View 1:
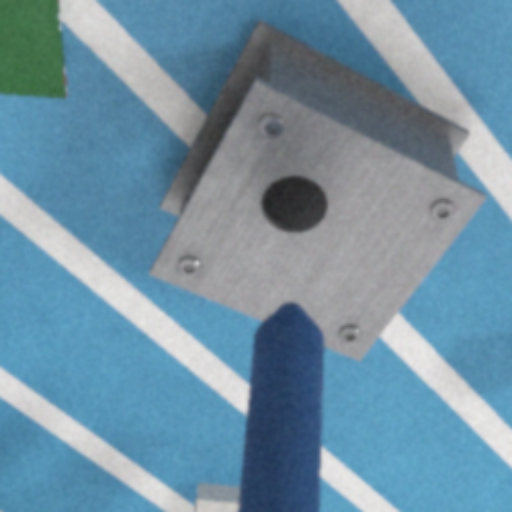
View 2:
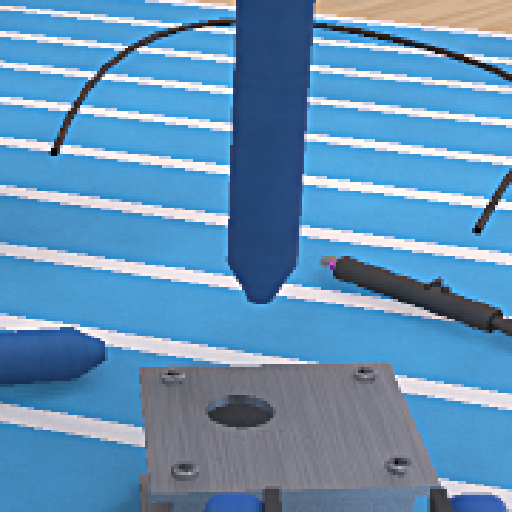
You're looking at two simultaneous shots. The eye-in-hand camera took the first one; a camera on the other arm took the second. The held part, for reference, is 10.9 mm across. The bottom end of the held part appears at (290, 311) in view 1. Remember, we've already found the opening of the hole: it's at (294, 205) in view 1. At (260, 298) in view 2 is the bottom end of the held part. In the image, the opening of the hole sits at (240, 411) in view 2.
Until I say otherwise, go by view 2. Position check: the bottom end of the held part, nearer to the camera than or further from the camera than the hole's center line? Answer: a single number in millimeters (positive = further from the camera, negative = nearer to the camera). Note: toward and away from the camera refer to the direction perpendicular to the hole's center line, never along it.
-4.7
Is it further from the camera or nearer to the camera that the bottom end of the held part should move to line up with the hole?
further
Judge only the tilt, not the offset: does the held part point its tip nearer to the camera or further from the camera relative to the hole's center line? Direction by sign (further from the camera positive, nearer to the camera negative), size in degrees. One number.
5
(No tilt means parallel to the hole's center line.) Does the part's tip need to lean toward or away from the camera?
It needs to lean toward the camera.
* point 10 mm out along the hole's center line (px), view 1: (294, 238)
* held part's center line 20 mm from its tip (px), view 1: (285, 405)
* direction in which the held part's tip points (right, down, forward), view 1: [0.01, -0.74, 0.68]
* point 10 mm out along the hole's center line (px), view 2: (242, 356)
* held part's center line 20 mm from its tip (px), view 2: (266, 179)
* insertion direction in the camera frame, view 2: [-0.04, 0.89, 0.46]
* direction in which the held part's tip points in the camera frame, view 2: [-0.04, 0.84, 0.54]
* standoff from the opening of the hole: 22.4 mm
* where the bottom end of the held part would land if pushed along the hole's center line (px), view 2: (254, 425)
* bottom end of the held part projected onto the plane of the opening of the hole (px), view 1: (290, 230)
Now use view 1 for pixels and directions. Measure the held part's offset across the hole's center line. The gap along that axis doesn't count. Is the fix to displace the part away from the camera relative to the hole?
No
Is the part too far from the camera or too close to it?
Too far from the camera, by 5.2 mm.
